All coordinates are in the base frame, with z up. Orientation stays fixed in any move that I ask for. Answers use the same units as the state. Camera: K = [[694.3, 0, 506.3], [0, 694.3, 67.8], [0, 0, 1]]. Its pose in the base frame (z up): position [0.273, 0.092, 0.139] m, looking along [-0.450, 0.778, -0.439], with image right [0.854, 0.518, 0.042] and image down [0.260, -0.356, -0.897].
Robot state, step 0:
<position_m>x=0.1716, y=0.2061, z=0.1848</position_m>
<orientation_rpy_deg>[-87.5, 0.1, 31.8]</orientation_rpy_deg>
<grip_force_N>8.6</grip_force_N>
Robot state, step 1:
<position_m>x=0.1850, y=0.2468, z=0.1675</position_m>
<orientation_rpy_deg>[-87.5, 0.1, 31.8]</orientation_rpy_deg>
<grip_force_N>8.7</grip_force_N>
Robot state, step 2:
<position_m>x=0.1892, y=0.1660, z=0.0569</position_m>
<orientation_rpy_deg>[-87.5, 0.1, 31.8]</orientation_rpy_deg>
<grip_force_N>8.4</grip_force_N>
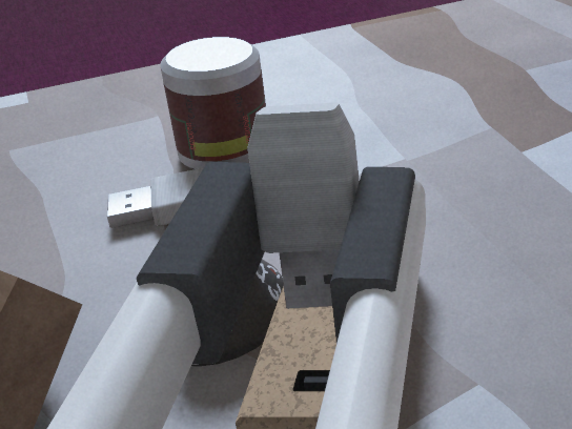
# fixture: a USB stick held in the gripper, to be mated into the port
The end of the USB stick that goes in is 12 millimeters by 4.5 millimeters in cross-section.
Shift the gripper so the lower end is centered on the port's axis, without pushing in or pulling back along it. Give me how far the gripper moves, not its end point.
x=-0.0013, y=0.0005, z=0.0000
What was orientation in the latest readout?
[-87.5, 0.1, 31.8]
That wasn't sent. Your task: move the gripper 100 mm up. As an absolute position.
x=0.1892, y=0.1660, z=0.1569
